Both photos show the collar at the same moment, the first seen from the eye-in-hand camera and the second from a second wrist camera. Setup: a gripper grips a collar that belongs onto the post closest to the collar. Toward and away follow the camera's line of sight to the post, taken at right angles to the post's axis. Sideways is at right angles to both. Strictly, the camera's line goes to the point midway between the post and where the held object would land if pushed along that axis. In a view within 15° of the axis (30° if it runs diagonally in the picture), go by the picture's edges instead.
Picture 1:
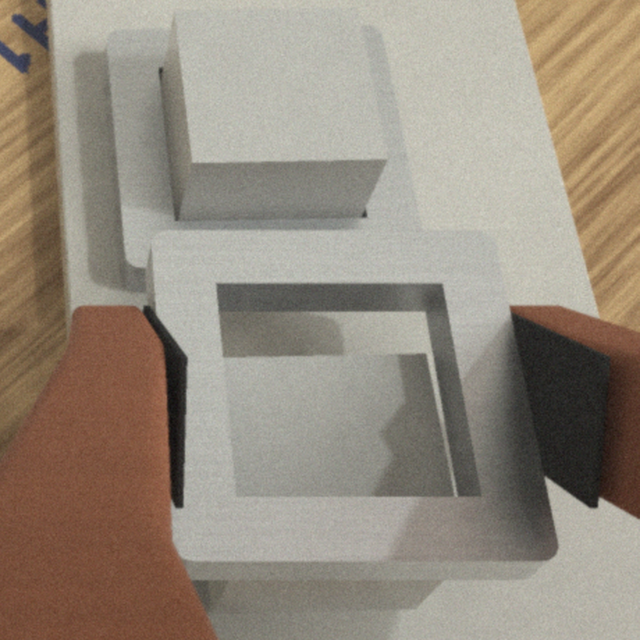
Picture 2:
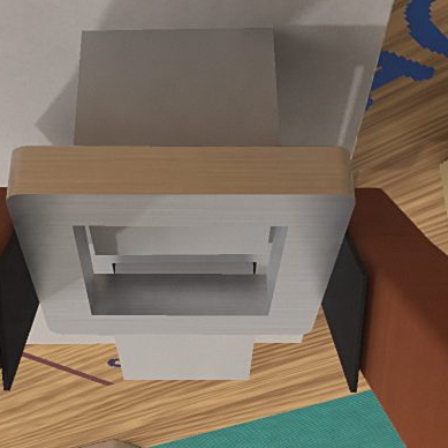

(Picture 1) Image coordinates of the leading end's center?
[329, 411]
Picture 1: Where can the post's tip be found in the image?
[336, 453]
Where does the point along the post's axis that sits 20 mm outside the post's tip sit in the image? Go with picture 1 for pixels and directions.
[380, 380]
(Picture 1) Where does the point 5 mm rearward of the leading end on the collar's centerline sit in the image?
[339, 393]
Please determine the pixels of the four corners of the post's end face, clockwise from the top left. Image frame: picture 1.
[215, 357], [426, 353], [466, 557], [239, 562]
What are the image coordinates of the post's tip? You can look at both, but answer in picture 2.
[178, 209]
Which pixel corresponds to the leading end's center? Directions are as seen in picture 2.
[180, 230]
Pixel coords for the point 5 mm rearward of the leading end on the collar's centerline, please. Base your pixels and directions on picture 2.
[180, 261]
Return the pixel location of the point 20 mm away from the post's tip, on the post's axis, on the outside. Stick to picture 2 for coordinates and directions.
[178, 344]
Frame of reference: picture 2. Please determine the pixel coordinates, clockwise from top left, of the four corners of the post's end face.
[72, 156], [280, 154], [266, 253], [95, 255]
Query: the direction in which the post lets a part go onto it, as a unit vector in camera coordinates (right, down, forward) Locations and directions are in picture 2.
[0.01, -0.89, 0.46]
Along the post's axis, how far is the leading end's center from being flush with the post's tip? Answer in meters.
0.0002 m
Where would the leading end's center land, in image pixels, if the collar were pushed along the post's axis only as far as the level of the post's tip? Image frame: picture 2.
[180, 229]
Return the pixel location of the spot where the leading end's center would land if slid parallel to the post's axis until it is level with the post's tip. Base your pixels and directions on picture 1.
[329, 411]
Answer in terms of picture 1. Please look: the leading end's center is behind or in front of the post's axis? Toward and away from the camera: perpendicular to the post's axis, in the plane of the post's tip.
Behind
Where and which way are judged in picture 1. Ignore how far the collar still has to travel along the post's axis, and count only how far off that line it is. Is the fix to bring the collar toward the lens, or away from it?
Toward the lens, 4.5 mm.
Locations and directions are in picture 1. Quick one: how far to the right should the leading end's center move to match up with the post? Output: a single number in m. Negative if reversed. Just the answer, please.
0.0032
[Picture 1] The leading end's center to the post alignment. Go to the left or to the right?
Right
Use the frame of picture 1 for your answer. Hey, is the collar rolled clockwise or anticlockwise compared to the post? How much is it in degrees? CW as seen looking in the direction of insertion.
1° clockwise
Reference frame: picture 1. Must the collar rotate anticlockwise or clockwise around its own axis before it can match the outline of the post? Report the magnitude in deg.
1° anticlockwise
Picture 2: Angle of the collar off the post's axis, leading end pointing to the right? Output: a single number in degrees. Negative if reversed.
0
